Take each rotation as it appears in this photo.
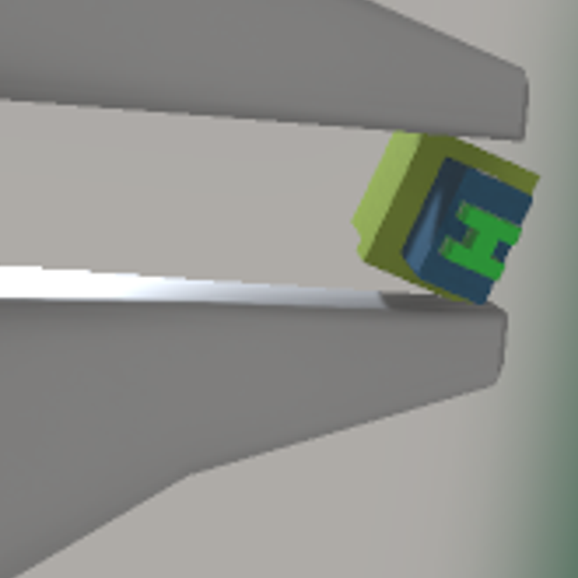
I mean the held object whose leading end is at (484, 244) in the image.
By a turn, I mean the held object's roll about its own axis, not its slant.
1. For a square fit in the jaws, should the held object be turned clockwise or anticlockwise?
anticlockwise
